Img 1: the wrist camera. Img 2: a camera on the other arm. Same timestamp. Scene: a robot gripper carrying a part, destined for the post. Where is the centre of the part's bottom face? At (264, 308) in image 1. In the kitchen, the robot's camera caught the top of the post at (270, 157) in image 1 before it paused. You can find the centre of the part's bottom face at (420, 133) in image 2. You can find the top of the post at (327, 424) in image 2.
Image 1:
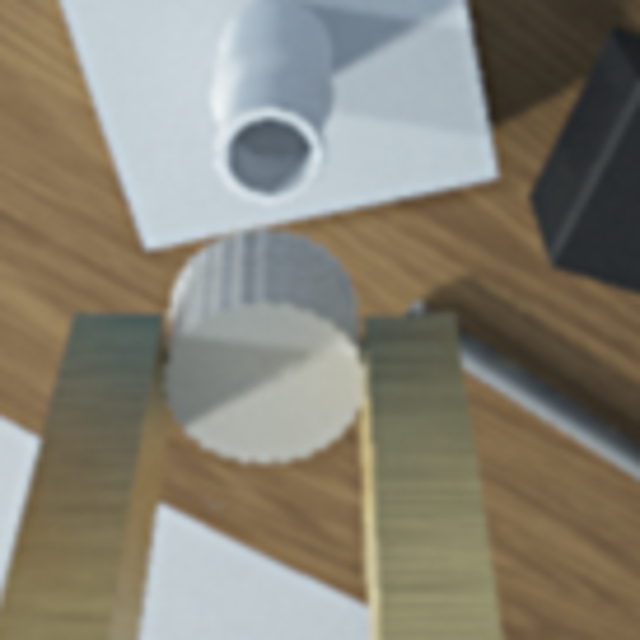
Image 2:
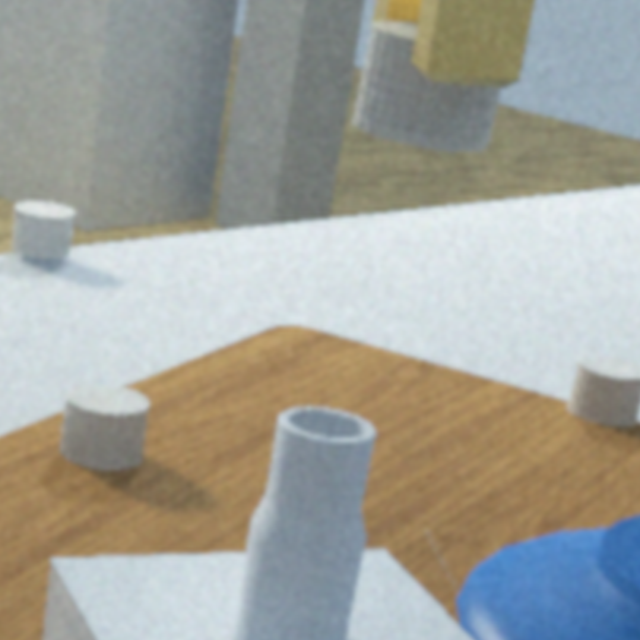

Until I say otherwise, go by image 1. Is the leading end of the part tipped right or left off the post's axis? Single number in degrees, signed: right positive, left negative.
-1

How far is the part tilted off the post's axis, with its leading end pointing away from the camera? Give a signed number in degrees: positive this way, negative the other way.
2

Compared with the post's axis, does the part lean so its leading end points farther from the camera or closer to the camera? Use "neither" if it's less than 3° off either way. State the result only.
neither

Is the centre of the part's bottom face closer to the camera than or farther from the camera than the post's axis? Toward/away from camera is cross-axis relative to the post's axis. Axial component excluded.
Closer

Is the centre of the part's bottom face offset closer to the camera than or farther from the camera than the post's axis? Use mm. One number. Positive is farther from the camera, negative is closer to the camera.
-6
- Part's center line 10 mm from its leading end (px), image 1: (264, 360)
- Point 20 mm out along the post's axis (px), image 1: (266, 227)
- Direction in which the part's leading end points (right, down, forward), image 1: [-0.03, -0.47, 0.88]
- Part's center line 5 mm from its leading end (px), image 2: (427, 100)
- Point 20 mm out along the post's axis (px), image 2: (347, 306)
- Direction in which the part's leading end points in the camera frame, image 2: [-0.15, 0.88, 0.45]
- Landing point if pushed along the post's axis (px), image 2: (365, 428)
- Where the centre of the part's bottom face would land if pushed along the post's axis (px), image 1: (273, 119)
